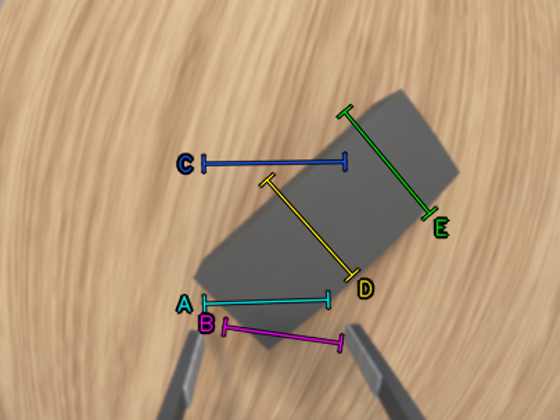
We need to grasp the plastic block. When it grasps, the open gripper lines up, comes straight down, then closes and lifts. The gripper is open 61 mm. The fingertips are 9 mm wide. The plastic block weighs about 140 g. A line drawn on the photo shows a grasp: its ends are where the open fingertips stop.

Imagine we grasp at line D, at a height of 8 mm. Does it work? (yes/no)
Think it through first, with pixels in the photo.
Open fingertips: [267, 180] and [352, 275]
Way in: clear.
The fingers overlap it by 21 mm from their tips.
Width at the pads: 44 mm
Once gripped, the pads press on it head-on.
Weight: about 140 g
Center of mass: [330, 217], 10 mm horizontally from the middle of where it's gripped
The pads can hold that.
Answer: yes
